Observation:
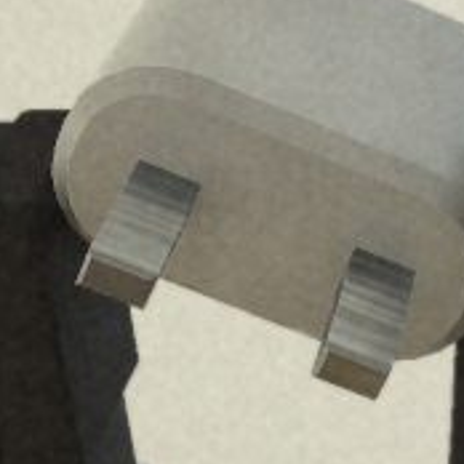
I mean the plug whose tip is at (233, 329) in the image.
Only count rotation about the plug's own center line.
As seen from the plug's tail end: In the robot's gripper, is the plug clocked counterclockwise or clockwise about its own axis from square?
counterclockwise
